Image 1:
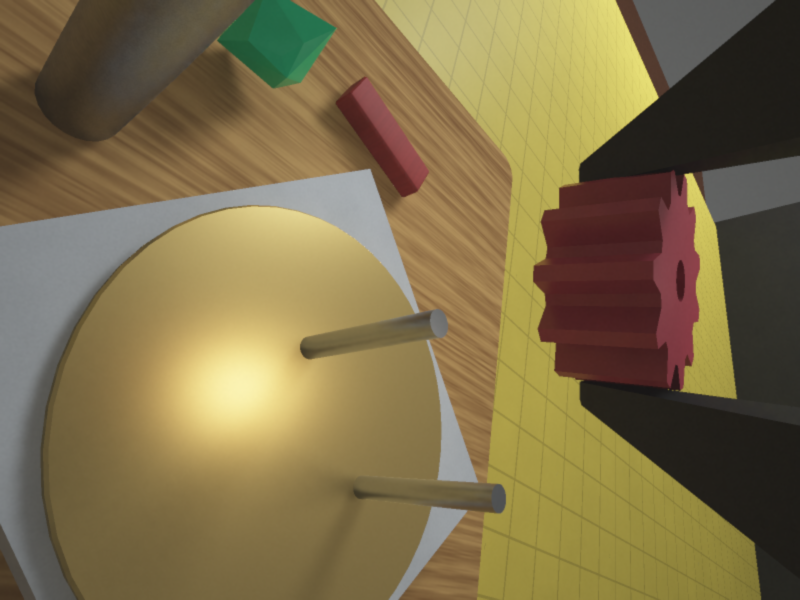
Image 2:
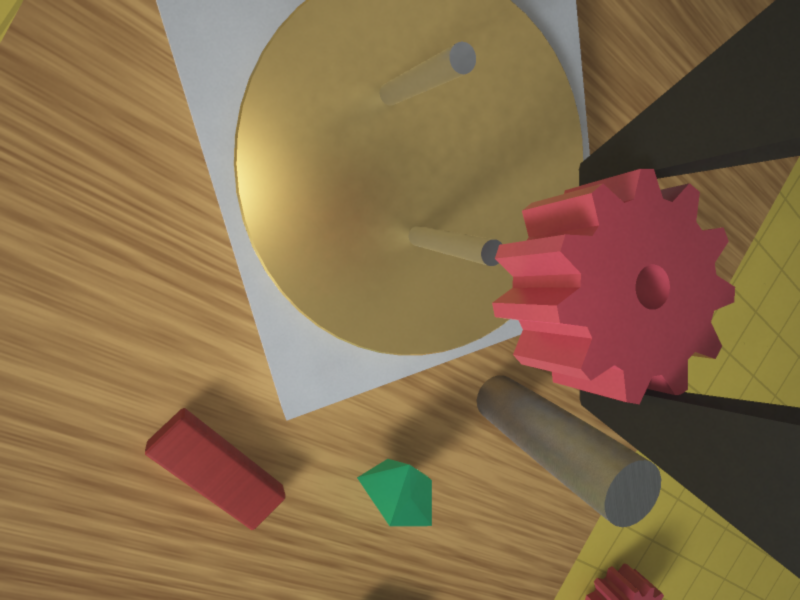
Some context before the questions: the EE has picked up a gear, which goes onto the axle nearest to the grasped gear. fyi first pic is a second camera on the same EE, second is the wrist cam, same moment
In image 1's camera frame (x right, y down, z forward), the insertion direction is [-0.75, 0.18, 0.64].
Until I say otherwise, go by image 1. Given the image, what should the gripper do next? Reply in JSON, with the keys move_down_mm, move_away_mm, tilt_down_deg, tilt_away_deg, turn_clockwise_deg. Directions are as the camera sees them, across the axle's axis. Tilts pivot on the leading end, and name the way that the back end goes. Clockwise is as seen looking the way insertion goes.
{"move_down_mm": 3.2, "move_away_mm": -1.5, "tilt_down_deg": -11, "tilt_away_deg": 0, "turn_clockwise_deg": 0}
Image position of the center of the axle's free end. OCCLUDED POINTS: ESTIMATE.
(439, 323)
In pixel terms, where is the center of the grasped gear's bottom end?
(575, 282)
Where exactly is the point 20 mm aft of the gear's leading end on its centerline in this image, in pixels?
(676, 281)
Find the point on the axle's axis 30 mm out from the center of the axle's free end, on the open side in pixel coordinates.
(543, 303)
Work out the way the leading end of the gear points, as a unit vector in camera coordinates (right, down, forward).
[-0.77, -0.01, 0.64]
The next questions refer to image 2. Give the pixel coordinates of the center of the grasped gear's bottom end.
(575, 287)
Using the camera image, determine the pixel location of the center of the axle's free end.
(492, 252)
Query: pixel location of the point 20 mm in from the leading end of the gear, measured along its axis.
(649, 287)
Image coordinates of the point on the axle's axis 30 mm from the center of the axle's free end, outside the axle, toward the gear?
(560, 267)
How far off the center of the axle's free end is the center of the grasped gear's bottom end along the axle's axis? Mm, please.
38 mm
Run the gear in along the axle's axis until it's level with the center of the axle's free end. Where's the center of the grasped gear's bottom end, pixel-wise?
(487, 264)
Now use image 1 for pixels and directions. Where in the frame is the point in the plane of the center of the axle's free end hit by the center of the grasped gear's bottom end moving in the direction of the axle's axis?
(440, 310)
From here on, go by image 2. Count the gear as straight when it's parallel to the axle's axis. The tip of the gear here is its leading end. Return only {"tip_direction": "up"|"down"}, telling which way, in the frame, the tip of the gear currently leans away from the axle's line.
{"tip_direction": "down"}
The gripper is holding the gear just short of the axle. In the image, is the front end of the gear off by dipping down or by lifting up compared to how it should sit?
down
